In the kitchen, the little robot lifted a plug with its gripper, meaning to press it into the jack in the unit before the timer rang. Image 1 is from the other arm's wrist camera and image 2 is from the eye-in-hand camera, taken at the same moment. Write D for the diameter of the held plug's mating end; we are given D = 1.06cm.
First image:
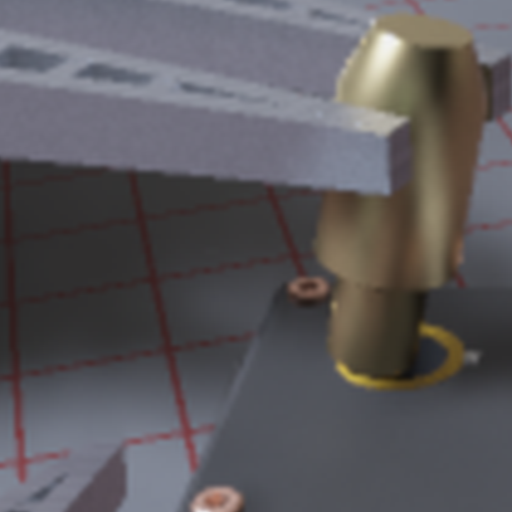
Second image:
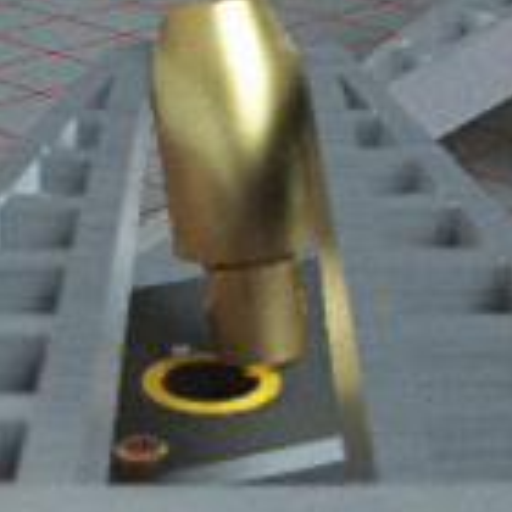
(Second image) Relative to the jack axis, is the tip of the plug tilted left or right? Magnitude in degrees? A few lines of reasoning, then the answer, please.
Tip at (264, 365)
30 mm back along its center line: (227, 101)
If it were straight, that would be at (266, 108)
The difference has a component of 38.1 px left
At about 9.34 px/mm, that's 38.1 / 9.34 = 4.1 mm
Its top leans asin(4.1 / 30) = 8° that way, so its tip points right
Answer: right, 8 degrees
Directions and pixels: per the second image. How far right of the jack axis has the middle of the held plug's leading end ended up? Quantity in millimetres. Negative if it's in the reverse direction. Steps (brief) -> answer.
Tip at (264, 365), jack at (210, 381)
Gap along the axis ≈ 2.1 mm
Pushed straight in, it lands at (263, 382)
Its miss has a component of 53.2 px right
Scale that way ≈ 8.94 px/mm
Offset = 53.2 / 8.94 = 6.0 mm
Answer: 6.0
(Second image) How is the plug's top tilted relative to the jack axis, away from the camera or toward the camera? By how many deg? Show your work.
If it were straight, the plug would be seen about 65° from end-on
It's seen about 73° from end-on
Its top leans 73 - 65 = 8° away from the camera, so its tip points toward the camera
Answer: away, 8 degrees
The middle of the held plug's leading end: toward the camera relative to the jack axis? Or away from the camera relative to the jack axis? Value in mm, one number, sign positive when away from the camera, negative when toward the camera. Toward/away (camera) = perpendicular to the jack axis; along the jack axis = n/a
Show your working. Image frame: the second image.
The second image: tip at (264, 365), jack at (210, 381)
The first image: tip at (370, 363), jack at (400, 356)
Let g be the gap along the axis, d the offset away from the second image's camera, and s the offset to the right in the second image
s ≈ 6.0 mm
In the second image it looks 1.8 mm out along the axis: 0.9 g + 0.44 d - 0.01 s = 1.8
In the first image it looks -3.6 mm across the axis (right is positive): 0.82 d - 0.58 s = -3.6
Solving: g = 2.1 mm, d = -0.1 mm
Answer: -0.1
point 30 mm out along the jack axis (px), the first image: (385, 126)
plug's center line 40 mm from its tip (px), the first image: (421, 40)
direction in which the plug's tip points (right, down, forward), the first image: [-0.16, 0.84, 0.52]
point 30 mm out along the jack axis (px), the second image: (209, 126)
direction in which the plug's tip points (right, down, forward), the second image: [0.13, 0.98, 0.11]
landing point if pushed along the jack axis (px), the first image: (371, 379)
